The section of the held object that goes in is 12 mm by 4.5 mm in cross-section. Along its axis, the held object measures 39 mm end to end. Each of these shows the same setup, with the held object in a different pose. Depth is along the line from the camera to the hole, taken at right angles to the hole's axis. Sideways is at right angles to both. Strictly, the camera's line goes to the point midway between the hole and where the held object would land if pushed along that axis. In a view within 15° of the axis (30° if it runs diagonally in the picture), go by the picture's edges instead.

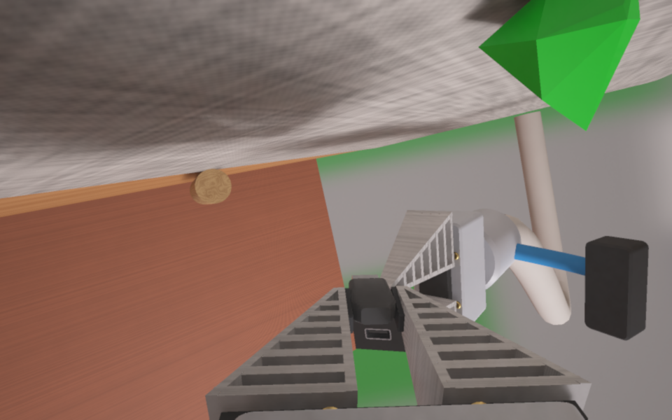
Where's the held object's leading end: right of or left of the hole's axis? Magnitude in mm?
Left, 16.6 mm
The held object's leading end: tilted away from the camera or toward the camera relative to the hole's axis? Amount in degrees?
Away, 13°
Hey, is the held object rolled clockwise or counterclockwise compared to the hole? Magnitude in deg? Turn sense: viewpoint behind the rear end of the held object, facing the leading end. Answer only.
Clockwise, 7°

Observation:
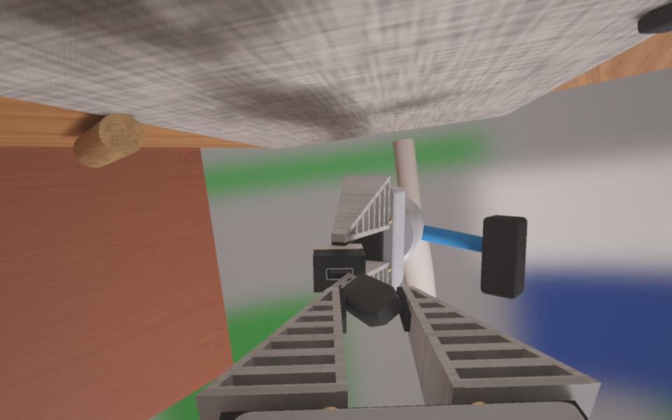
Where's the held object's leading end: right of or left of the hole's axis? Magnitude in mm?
Right, 0.1 mm
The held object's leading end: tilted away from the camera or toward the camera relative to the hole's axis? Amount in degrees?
Away, 1°
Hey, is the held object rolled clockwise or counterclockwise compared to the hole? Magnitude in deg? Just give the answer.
Counterclockwise, 28°

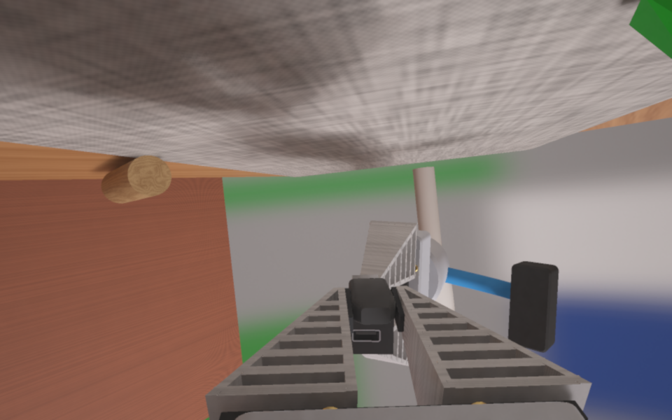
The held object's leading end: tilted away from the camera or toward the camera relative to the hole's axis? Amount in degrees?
Toward, 3°
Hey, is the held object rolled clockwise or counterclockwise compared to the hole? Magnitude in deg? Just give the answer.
Counterclockwise, 1°

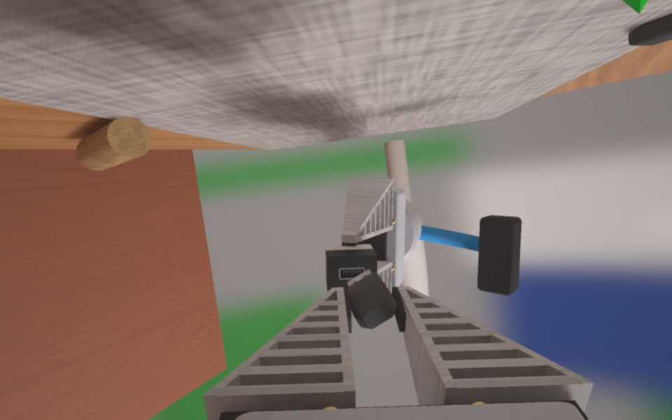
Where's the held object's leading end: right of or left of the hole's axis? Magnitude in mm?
Right, 2.8 mm
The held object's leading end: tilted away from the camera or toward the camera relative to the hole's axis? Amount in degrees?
Toward, 1°
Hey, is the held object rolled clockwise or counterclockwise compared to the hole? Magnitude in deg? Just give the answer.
Counterclockwise, 29°

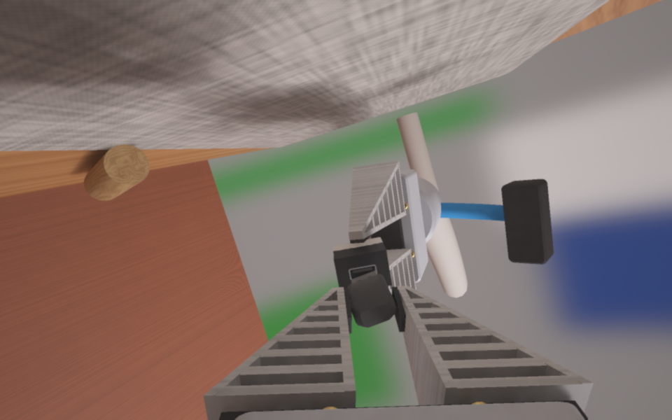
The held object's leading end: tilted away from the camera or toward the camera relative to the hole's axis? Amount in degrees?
Away, 2°
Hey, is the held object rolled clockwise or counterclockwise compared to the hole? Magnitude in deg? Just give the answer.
Counterclockwise, 10°

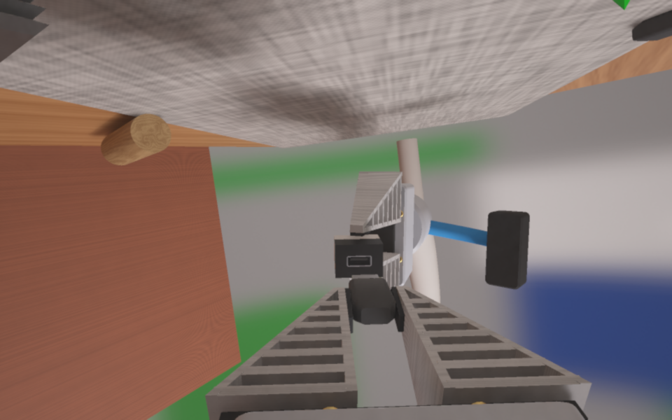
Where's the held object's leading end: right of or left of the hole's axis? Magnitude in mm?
0.0 mm
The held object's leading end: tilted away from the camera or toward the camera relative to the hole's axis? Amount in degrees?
0°
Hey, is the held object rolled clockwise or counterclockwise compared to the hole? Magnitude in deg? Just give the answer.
0°

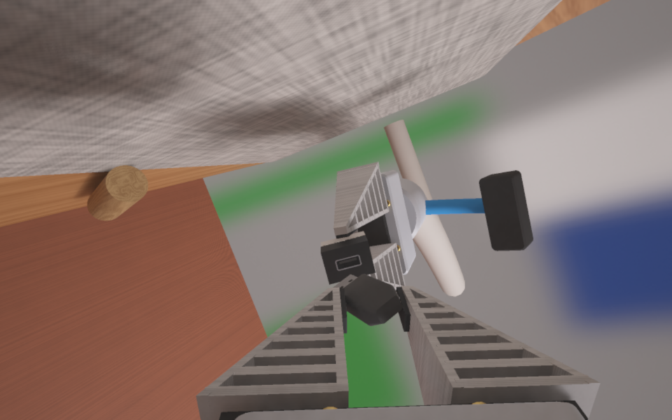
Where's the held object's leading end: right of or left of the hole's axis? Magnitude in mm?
Left, 4.6 mm
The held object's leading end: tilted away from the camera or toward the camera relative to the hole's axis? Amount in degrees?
Away, 2°
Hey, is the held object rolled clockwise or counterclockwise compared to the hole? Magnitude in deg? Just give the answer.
Counterclockwise, 14°

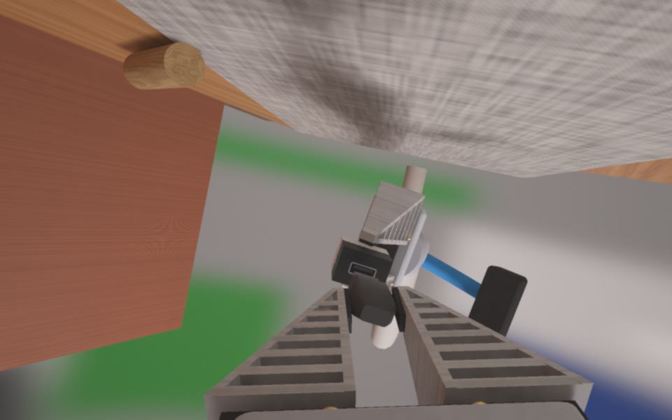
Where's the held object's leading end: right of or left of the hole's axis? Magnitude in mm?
0.0 mm
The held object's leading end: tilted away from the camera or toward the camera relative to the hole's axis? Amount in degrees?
0°
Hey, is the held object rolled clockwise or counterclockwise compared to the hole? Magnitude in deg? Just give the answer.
0°
